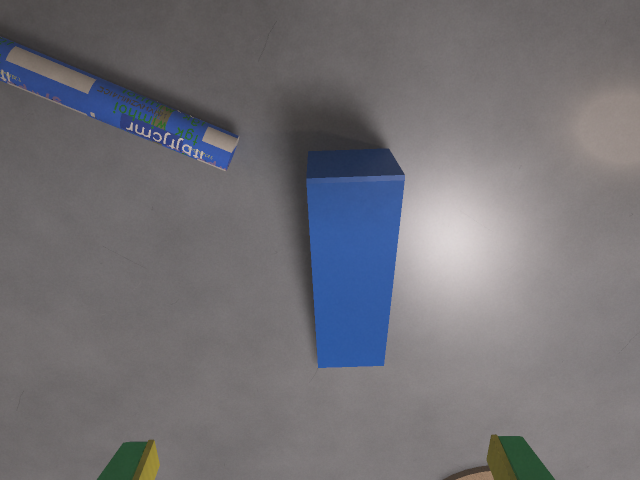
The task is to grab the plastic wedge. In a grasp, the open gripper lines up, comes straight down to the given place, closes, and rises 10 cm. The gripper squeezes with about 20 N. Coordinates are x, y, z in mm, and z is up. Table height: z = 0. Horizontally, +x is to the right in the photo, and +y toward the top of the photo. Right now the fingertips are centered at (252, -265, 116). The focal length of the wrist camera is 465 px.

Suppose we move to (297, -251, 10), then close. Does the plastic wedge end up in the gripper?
No.
